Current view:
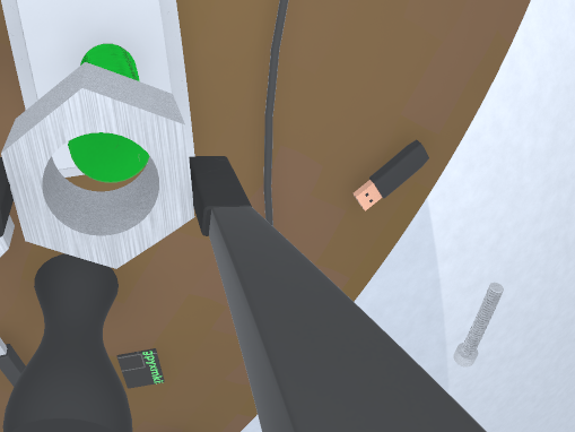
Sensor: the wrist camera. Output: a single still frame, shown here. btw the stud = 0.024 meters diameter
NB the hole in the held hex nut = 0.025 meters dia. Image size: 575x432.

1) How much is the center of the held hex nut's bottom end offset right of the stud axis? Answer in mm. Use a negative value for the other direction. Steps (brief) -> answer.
Leading end at [100, 147], stud at [111, 146]
Gap along the axis ≈ 12.4 mm
Pushed straight on, it lands at [100, 128]
Its miss has a component of 9.8 px left
Scale that way ≈ 3.68 px/mm
Offset = 9.8 / 3.68 = 2.7 mm
Answer: -2.7

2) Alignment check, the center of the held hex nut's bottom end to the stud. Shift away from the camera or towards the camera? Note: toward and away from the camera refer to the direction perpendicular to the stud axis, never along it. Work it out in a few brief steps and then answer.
Leading end at [100, 147], stud at [111, 146]
Gap along the axis ≈ 12.4 mm
Pushed straight on, it lands at [100, 128]
Its miss has a component of 18.4 px towards the camera
Scale that way ≈ 3.39 px/mm
Offset = 18.4 / 3.39 = 5.4 mm
Answer: Away

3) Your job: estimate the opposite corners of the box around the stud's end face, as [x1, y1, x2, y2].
[71, 109, 150, 181]

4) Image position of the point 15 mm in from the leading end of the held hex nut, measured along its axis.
[100, 175]

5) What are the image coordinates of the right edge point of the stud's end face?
[150, 145]

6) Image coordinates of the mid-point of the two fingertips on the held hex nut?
[102, 169]

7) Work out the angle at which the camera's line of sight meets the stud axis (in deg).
24
